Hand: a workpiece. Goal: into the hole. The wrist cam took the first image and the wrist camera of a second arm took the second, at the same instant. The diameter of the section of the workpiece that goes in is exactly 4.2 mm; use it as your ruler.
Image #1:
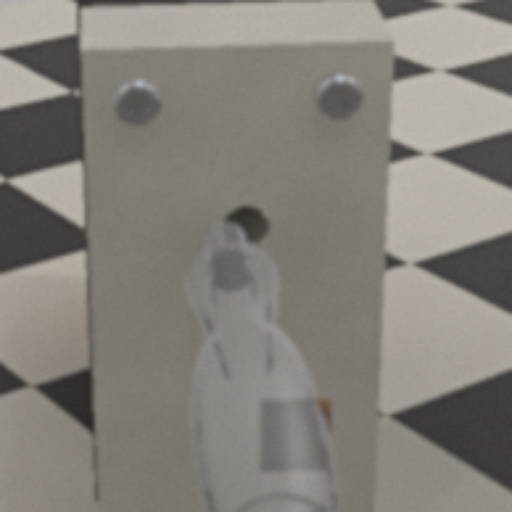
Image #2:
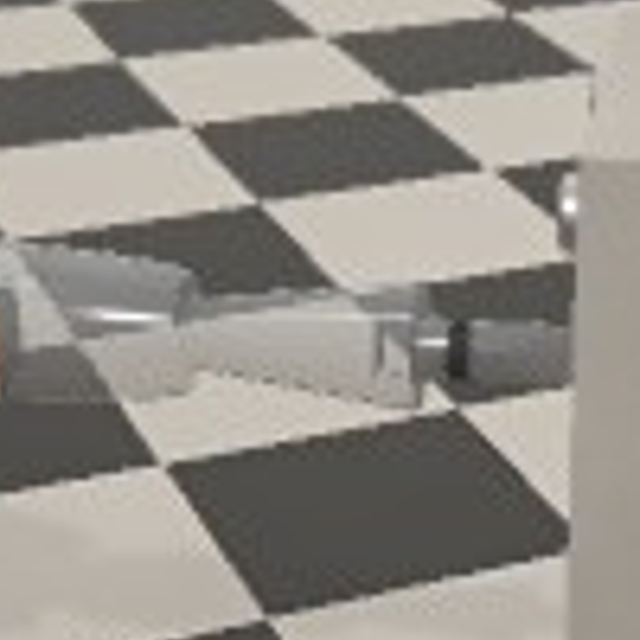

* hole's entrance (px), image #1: (246, 227)
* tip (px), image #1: (224, 239)
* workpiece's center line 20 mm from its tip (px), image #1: (240, 326)
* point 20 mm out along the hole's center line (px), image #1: (264, 313)
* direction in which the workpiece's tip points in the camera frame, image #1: [-0.03, -0.42, 0.91]
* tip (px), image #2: (568, 357)
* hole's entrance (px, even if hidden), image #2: (591, 367)
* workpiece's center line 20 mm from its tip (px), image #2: (285, 339)
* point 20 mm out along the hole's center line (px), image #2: (304, 349)
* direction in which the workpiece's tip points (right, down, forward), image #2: [0.99, 0.08, -0.08]
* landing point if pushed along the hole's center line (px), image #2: (595, 358)
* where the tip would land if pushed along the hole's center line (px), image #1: (223, 232)

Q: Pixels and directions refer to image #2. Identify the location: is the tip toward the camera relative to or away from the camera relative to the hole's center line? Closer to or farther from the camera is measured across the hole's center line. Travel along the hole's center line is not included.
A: away
